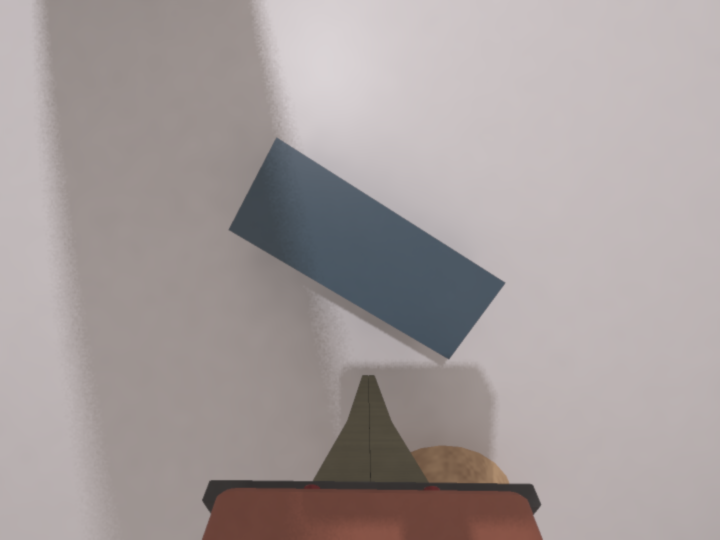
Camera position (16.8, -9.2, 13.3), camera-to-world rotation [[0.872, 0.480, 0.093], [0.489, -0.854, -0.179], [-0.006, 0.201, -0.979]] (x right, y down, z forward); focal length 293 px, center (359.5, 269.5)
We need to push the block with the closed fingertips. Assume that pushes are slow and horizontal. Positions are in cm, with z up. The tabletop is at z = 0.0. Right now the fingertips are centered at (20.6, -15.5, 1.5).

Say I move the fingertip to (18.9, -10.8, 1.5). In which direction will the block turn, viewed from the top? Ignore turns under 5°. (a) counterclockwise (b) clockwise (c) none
a
